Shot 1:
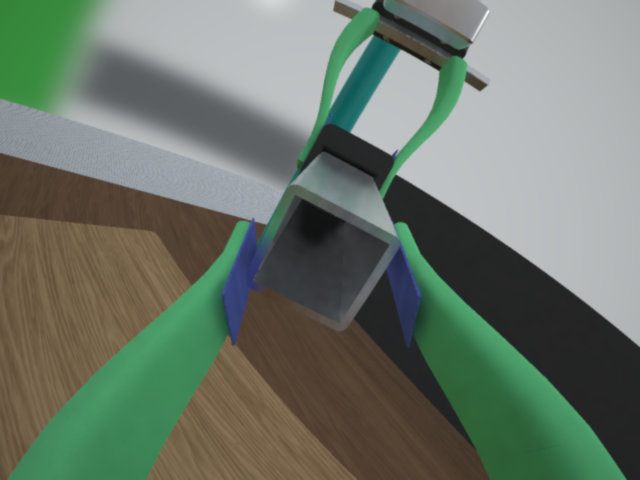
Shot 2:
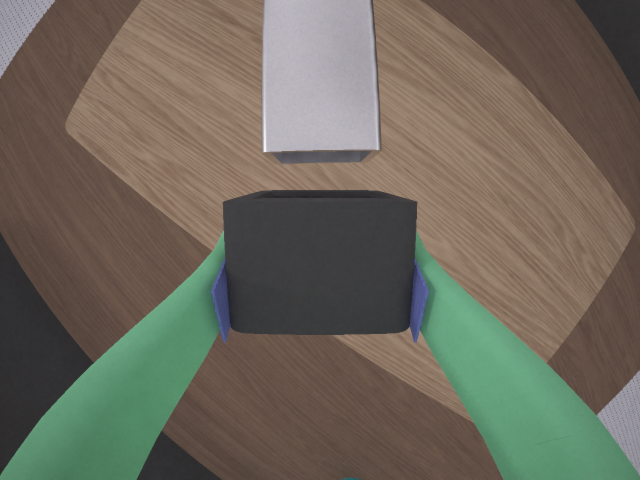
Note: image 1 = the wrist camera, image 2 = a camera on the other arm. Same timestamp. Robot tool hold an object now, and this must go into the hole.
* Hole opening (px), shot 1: (335, 187)
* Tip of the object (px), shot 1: (334, 190)
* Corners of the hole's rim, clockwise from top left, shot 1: (322, 147), (375, 175), (347, 226), (296, 199)
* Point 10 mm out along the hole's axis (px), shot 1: (334, 189)
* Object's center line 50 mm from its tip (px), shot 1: (329, 216)
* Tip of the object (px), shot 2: (321, 157)
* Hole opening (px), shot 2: (321, 194)
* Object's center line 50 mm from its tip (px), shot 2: (318, 5)
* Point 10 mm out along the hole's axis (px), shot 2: (321, 158)
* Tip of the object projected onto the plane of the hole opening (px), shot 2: (321, 193)
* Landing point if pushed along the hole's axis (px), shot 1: (335, 188)

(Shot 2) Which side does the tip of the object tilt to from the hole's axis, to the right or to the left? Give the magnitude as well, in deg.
Right, 1°

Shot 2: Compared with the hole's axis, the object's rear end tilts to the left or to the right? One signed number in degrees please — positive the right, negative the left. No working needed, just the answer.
-1

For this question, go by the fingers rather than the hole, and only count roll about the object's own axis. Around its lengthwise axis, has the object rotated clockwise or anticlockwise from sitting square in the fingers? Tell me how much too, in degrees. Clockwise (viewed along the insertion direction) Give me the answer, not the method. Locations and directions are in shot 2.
Clockwise, 27°

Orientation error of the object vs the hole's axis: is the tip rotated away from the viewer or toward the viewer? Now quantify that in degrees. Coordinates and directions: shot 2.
Toward, 4°

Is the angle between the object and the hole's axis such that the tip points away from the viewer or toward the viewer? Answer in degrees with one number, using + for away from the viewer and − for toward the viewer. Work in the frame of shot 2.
-4

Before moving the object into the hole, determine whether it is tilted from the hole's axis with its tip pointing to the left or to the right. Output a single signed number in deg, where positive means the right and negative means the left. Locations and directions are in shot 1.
1
